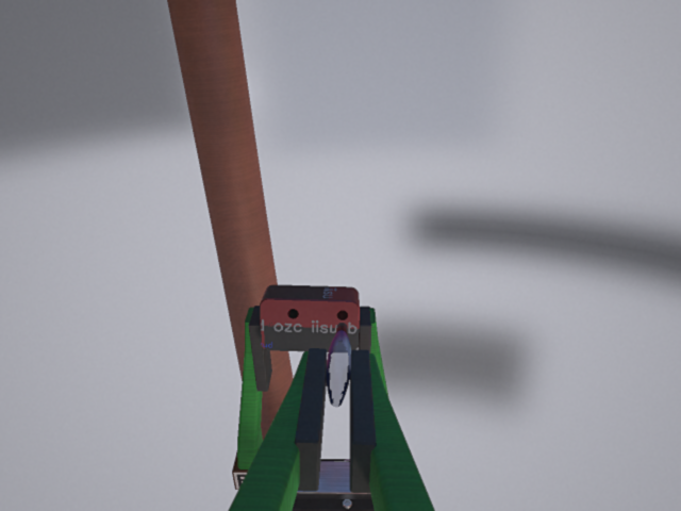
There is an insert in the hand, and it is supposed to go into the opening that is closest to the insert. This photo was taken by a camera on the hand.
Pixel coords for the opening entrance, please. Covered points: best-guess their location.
[342, 315]

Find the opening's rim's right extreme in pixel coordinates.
[348, 315]

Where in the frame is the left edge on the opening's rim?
[336, 315]

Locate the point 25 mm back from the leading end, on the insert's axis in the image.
[340, 344]

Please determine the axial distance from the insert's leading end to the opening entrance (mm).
7.9

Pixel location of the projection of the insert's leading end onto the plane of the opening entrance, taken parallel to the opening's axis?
[342, 319]

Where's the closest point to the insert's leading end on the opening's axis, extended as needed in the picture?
[342, 323]

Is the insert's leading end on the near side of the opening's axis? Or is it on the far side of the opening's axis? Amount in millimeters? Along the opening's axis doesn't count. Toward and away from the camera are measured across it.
1.9 mm to the far side

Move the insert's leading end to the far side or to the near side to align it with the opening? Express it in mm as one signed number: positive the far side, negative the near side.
-1.9

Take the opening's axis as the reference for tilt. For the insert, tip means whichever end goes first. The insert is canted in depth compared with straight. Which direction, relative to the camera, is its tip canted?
Away from the camera

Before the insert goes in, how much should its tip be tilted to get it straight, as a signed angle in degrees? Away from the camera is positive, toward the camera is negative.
-13°
